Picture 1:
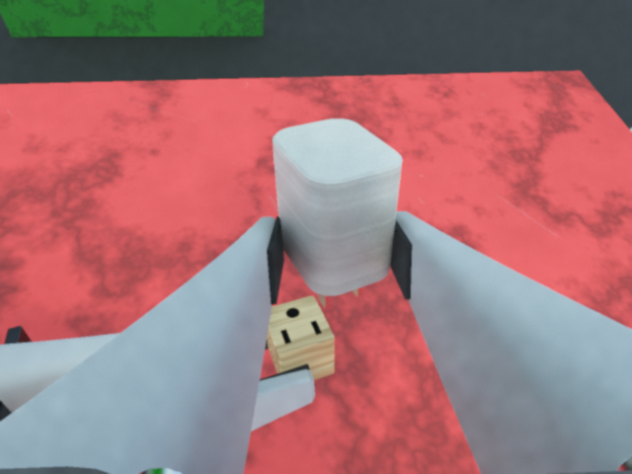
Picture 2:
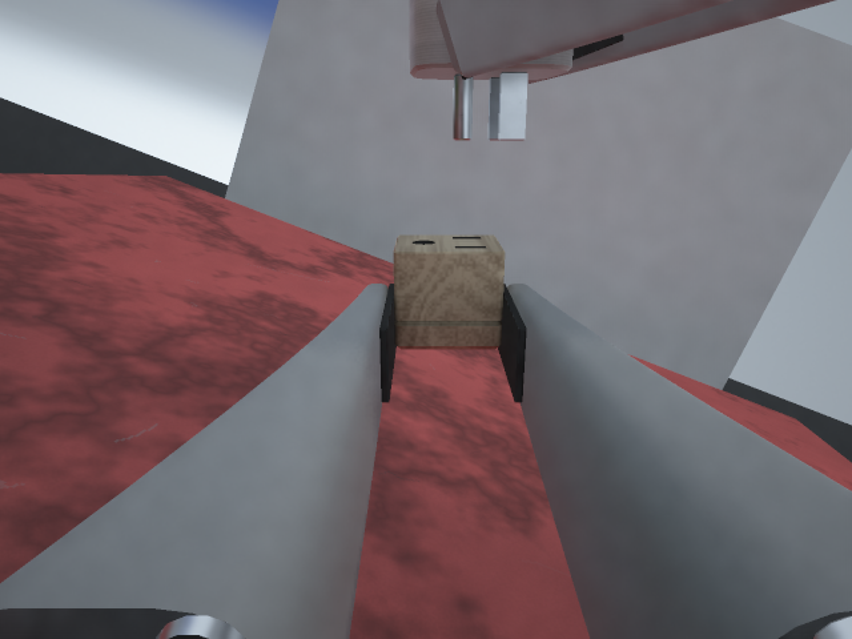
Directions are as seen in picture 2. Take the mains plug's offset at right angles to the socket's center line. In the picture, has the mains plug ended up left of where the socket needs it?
No
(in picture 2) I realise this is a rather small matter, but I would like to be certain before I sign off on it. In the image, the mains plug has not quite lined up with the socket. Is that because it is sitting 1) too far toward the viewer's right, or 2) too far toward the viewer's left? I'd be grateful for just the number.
1
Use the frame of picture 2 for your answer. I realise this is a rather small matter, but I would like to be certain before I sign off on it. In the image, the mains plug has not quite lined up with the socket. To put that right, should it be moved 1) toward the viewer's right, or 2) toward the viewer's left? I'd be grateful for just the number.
2
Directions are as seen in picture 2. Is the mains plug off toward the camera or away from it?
away
